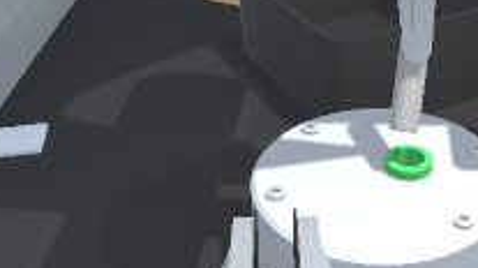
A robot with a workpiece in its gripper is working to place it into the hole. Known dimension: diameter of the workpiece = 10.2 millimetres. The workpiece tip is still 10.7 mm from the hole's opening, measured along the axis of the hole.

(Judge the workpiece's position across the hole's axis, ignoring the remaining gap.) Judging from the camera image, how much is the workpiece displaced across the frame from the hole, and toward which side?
2.4 mm toward the left

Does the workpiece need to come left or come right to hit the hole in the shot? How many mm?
Right, 2.4 mm

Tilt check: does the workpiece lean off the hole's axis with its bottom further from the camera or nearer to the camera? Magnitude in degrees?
nearer, 31.4°
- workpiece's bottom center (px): (403, 131)
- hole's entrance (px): (409, 157)
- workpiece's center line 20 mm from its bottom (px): (411, 73)
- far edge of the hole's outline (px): (409, 148)
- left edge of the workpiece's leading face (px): (390, 129)
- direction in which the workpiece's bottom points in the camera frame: [-0.13, 0.99, 0.03]
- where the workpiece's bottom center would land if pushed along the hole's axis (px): (402, 157)
